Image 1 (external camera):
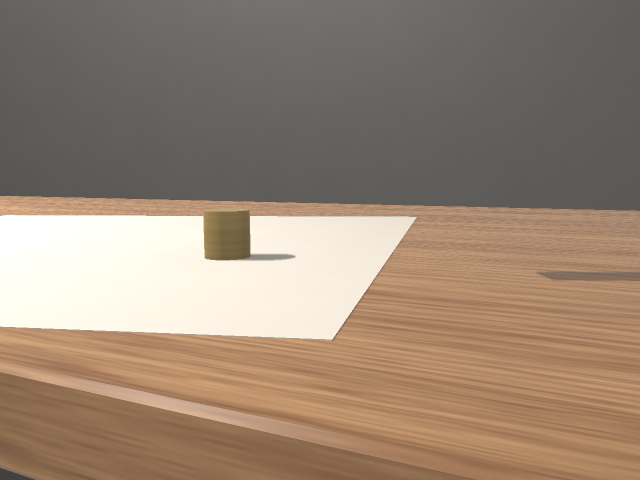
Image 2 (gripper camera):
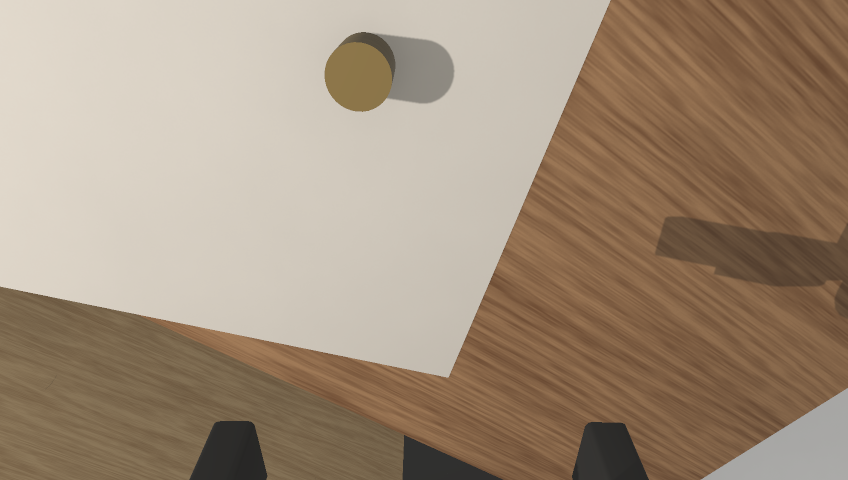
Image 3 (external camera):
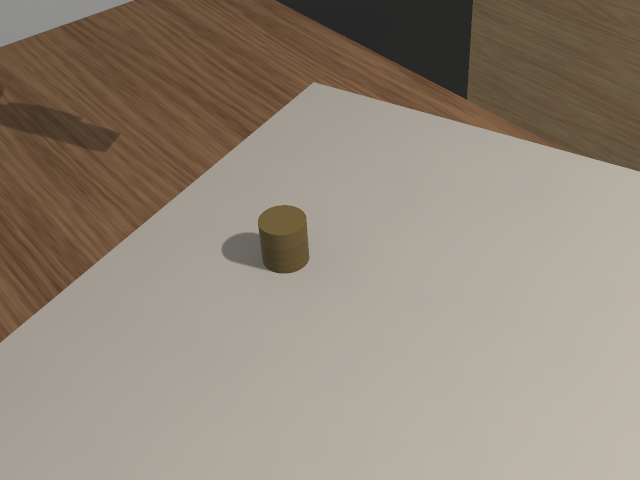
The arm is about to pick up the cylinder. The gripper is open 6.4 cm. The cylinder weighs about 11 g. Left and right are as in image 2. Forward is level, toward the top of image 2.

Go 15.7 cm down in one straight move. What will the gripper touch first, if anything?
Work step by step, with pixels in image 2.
Path of the gripper's tip: (420, 449) to (421, 162)
Height above the table: 14.3 cm to -1.4 cm
After 14.4 cm, a finger hits the table at (492, 191).
Answer: The table
